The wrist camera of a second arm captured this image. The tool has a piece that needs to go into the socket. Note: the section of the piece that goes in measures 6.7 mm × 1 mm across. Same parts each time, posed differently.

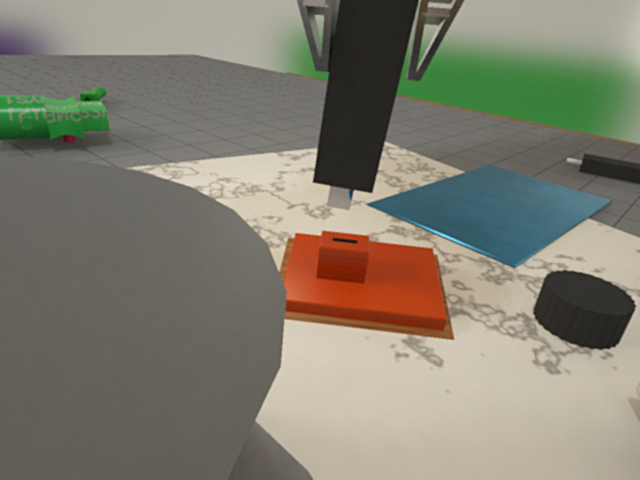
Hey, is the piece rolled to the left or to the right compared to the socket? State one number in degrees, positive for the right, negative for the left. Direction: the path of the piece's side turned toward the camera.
-1

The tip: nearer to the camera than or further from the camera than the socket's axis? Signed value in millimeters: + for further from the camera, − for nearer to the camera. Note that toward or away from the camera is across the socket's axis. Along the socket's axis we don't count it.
-0.4
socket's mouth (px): (345, 240)
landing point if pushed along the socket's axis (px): (334, 240)
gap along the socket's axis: 11.5 mm

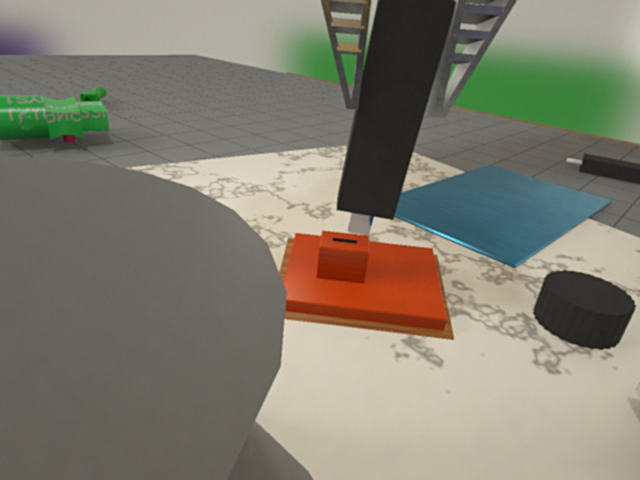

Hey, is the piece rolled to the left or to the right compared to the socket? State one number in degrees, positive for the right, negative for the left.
1

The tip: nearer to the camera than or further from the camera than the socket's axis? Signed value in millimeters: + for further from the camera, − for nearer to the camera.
1.3
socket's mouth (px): (345, 240)
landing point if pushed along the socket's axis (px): (357, 239)
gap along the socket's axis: 2.5 mm

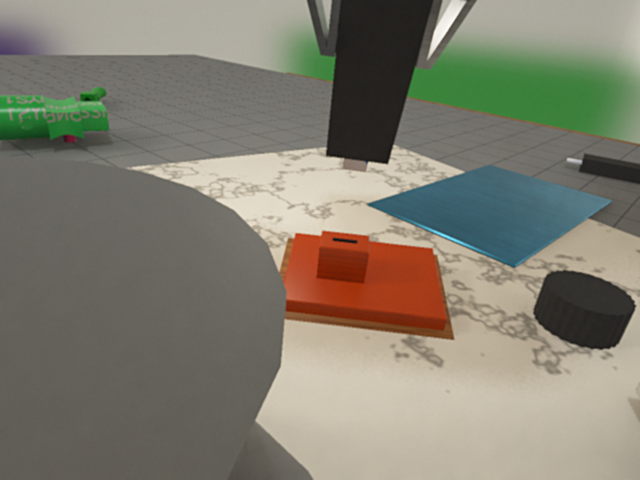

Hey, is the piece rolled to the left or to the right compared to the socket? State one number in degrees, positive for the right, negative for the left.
-1

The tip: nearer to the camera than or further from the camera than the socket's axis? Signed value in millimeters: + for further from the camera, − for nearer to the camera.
3.6
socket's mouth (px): (345, 240)
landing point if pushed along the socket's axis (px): (345, 233)
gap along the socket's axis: 21.9 mm

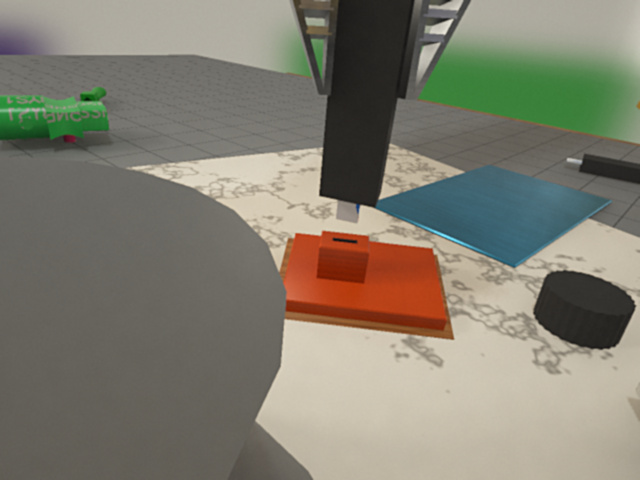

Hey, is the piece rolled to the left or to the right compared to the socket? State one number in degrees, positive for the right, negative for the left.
-11

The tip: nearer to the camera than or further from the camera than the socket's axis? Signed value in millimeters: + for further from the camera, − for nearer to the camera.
2.2
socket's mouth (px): (345, 240)
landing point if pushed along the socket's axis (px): (344, 236)
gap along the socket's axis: 5.7 mm

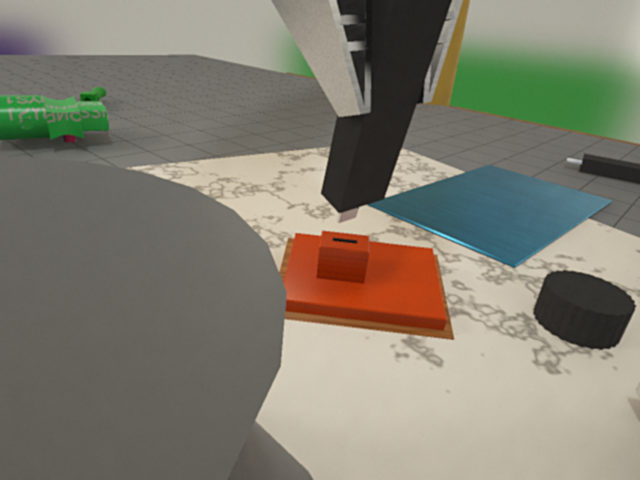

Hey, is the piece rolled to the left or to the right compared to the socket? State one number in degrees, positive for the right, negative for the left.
39

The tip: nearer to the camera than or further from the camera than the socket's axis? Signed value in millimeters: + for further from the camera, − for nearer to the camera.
2.7
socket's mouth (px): (345, 240)
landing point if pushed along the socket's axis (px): (344, 235)
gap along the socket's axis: 5.7 mm
